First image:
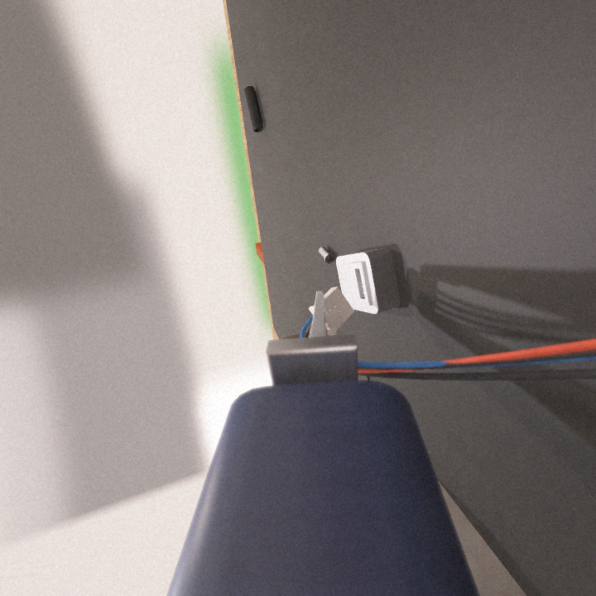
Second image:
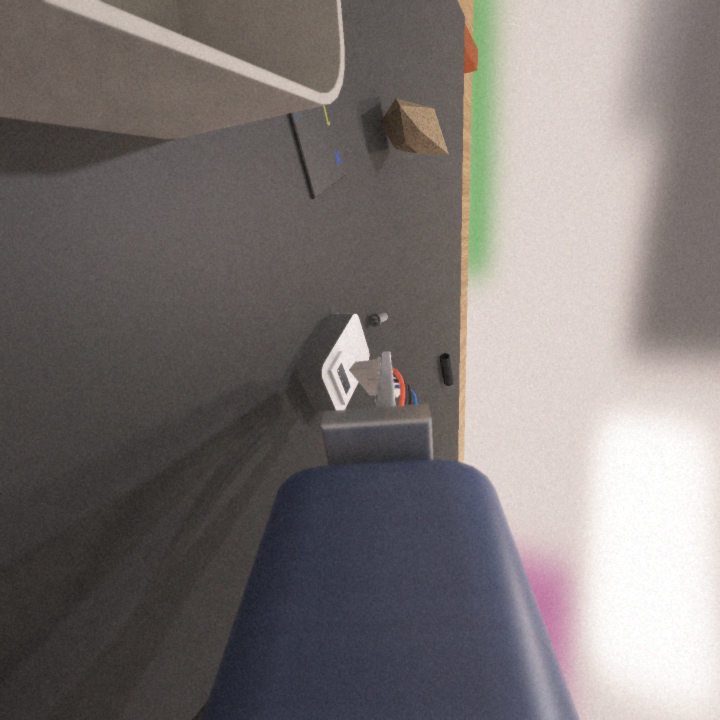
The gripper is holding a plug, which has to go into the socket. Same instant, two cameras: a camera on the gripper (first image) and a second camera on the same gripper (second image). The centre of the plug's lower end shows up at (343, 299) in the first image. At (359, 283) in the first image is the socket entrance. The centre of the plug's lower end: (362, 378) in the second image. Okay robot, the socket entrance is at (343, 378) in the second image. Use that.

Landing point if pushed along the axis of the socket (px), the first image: (364, 293)
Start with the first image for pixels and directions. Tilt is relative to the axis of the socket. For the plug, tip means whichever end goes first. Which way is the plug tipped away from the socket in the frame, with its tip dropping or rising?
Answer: rising
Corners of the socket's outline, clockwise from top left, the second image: (341, 361), (350, 386), (346, 395), (336, 370)
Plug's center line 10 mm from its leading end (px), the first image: (333, 309)
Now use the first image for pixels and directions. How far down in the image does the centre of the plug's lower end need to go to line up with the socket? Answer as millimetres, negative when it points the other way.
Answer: -6.9
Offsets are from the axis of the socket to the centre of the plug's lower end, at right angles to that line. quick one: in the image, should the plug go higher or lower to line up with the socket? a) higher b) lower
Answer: a
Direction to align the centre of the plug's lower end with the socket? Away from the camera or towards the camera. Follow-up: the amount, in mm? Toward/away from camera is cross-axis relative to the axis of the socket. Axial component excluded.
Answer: 3.1 mm away
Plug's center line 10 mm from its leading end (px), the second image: (374, 378)
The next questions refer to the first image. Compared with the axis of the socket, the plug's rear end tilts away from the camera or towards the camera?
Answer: Towards
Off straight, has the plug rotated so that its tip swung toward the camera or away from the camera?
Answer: Away from the camera
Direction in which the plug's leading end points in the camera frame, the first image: [0.67, -0.63, 0.40]
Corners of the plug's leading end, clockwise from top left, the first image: (331, 287), (337, 286), (355, 311), (348, 311)
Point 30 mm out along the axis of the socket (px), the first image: (317, 294)
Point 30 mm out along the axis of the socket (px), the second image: (393, 384)
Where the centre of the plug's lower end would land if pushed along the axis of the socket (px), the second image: (338, 376)
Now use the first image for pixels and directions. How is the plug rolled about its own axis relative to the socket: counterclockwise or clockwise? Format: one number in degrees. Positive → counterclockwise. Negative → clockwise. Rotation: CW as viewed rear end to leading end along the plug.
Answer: 0.2
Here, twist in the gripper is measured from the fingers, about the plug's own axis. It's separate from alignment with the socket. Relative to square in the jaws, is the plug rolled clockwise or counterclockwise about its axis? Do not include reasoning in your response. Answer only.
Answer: Counterclockwise
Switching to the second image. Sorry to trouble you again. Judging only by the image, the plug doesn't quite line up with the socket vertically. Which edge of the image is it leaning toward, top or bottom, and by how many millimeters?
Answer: Top, 1.2 mm
